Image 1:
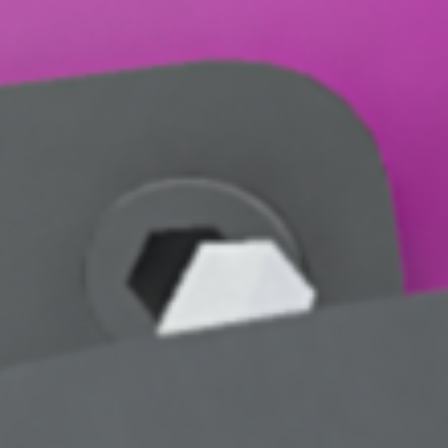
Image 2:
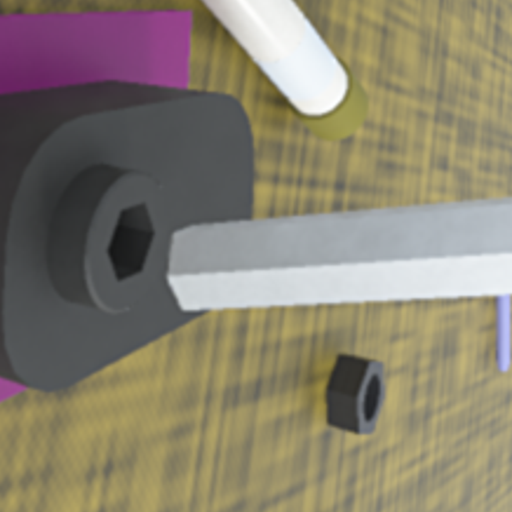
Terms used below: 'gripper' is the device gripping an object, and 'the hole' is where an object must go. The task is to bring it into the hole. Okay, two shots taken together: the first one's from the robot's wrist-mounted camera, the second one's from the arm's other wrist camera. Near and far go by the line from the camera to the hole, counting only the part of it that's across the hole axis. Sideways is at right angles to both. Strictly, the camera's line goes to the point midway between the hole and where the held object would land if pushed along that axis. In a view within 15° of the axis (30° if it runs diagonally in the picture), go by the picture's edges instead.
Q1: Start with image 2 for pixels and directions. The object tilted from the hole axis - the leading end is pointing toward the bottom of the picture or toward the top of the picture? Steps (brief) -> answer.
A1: Leading end at [183, 267]
30 mm back along its center line: [461, 247]
If it were straight, that would be at [459, 331]
The difference has a component of 82.6 px toward the top of the picture
At about 11.37 px/mm, that's 82.6 / 11.37 = 7.3 mm
Its tail end leans asin(7.3 / 30) = 14° that way, so its leading end points toward the bottom of the picture
Answer: down
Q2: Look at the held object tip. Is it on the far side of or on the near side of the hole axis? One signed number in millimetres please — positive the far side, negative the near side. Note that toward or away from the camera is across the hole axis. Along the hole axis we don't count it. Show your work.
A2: Leading end at [183, 267], hole at [131, 241]
Gap along the axis ≈ 10.2 mm
Pushed straight in, it lands at [107, 249]
Its miss has a component of 21.6 px to the near side
Scale that way ≈ 5.01 px/mm
Offset = 21.6 / 5.01 = 4.3 mm
Answer: -4.3
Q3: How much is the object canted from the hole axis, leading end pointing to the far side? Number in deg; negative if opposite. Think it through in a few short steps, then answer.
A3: If it were straight, the object would be seen about 59° from end-on
It's seen about 61° from end-on
Its tail end leans 61 - 59 = 2° to the far side, so its leading end points to the near side
Answer: -2
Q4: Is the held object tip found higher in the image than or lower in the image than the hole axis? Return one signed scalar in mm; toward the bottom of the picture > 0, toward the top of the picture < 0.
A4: 1.4
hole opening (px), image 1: [188, 278]
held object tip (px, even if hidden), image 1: [244, 291]
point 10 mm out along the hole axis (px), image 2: [204, 257]
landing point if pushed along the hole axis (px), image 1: [252, 276]
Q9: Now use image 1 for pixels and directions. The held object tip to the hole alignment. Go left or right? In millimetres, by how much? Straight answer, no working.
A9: left, 4.5 mm
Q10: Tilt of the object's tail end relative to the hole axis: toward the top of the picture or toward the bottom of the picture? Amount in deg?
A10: down, 14°
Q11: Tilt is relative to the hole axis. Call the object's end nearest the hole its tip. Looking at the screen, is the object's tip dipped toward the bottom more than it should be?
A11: No
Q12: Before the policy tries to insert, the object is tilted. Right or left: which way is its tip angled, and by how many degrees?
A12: Right, 4 degrees
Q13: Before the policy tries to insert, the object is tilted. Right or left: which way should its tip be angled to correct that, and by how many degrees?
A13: Left, 4 degrees
